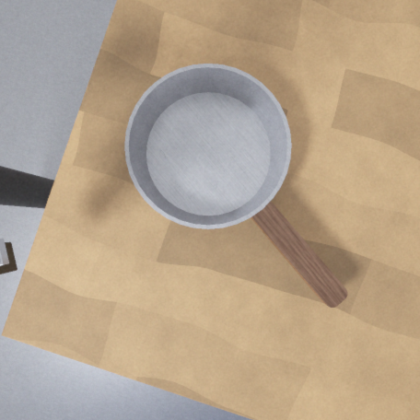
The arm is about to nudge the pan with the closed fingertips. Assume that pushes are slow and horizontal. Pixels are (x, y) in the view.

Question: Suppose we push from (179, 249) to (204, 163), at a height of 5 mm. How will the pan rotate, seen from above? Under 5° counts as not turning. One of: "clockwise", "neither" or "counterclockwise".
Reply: clockwise
